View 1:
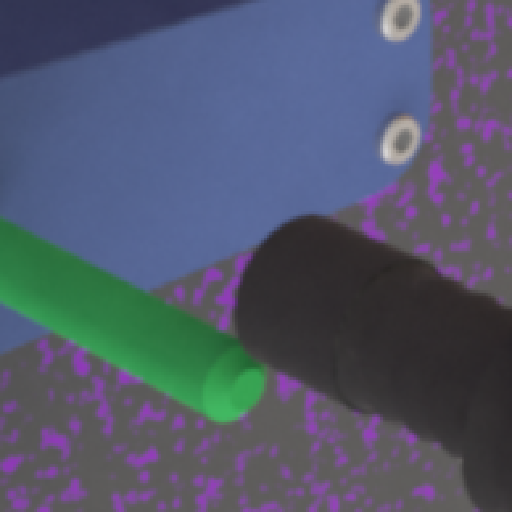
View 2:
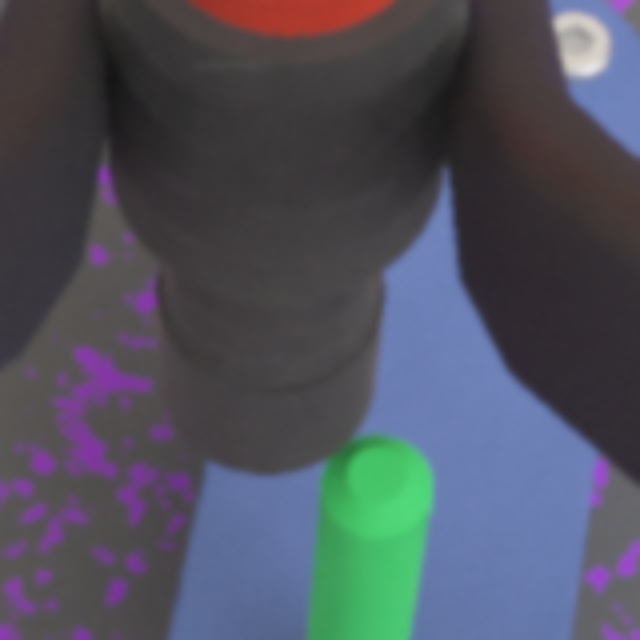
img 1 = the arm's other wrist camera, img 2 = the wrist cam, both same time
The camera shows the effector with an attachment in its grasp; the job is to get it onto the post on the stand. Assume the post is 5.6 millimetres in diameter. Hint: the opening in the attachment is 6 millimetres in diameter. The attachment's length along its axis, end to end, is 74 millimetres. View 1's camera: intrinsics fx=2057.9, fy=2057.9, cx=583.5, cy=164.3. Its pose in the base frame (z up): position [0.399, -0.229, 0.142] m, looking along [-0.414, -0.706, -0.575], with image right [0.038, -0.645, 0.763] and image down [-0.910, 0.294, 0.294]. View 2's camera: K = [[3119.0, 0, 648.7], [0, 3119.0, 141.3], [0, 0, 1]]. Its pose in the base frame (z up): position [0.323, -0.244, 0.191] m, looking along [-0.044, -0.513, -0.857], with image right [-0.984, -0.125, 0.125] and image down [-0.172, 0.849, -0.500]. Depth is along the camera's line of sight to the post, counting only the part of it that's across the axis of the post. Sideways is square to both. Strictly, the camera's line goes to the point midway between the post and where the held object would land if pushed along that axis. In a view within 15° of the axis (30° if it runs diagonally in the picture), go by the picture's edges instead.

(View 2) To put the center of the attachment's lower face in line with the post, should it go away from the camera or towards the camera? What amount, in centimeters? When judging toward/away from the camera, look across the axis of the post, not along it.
Towards, 0.5 cm

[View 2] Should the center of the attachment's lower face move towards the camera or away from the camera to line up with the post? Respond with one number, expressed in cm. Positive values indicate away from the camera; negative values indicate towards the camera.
-0.5

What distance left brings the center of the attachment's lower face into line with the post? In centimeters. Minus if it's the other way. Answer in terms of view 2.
-0.6

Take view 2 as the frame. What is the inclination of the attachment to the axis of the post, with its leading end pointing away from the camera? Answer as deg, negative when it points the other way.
0

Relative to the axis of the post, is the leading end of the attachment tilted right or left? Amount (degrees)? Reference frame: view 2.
0°

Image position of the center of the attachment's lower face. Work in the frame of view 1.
x=291, y=288

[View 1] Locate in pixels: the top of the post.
x=247, y=390

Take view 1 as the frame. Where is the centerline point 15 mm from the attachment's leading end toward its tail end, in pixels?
x=453, y=366

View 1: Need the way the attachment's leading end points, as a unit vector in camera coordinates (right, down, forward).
[-0.76, -0.29, 0.58]

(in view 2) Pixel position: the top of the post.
x=377, y=475

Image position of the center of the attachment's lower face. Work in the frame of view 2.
x=267, y=379

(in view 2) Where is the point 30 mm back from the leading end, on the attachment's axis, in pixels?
x=282, y=64

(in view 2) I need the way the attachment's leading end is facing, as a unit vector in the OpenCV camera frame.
[-0.13, 0.50, 0.86]

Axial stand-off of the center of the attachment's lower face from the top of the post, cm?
0.0 cm

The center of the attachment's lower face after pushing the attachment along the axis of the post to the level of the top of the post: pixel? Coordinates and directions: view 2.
x=267, y=380

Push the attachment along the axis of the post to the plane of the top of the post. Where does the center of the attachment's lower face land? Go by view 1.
x=290, y=287
